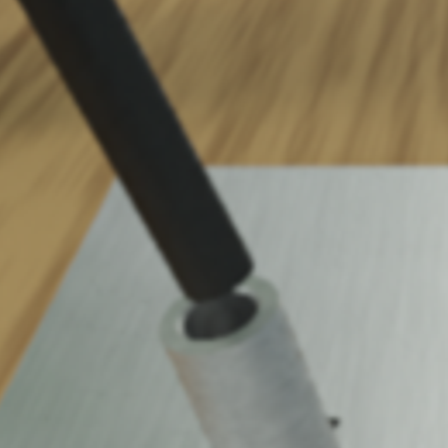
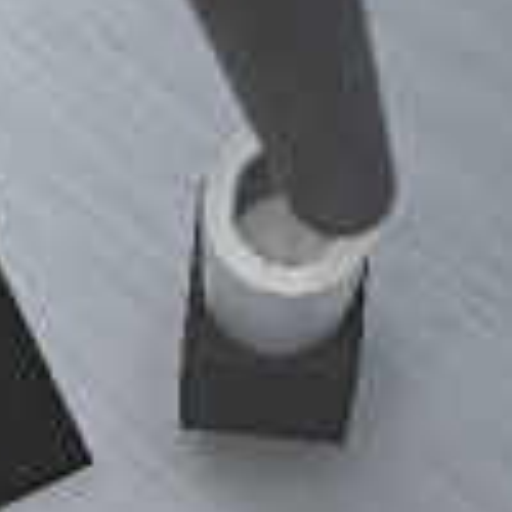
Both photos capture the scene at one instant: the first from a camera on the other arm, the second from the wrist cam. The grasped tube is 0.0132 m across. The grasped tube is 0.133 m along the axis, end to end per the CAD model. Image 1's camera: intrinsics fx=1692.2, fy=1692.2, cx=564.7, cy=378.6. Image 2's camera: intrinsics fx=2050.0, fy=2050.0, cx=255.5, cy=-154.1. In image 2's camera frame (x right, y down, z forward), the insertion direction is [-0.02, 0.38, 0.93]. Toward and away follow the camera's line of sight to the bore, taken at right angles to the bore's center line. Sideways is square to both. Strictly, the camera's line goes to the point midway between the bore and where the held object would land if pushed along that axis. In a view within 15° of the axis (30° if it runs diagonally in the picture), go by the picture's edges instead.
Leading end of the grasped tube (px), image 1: [219, 278]
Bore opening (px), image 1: [218, 313]
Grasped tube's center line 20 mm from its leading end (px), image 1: [165, 179]
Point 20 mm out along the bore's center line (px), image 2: [298, 165]
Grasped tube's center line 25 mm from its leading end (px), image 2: [327, 140]
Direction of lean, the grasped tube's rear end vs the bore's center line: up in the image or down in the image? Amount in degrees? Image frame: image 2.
3° down
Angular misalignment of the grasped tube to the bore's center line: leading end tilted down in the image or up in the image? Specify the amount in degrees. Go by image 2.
3° up
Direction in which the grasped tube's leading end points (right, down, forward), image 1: [0.32, 0.76, 0.57]
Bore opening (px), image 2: [291, 203]
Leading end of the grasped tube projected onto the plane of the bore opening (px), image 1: [238, 323]
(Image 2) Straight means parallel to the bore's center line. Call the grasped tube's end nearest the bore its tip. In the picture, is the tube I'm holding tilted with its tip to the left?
No
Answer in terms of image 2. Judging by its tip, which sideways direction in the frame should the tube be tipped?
Left
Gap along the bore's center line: 9.8 mm
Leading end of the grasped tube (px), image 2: [341, 182]
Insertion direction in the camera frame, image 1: [0.21, 0.75, 0.63]
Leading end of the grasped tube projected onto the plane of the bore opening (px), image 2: [336, 200]
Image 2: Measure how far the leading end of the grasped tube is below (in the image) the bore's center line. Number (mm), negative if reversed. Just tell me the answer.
-0.4
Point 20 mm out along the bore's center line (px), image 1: [178, 220]
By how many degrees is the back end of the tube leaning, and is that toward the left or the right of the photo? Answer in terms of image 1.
5°, toward the left.
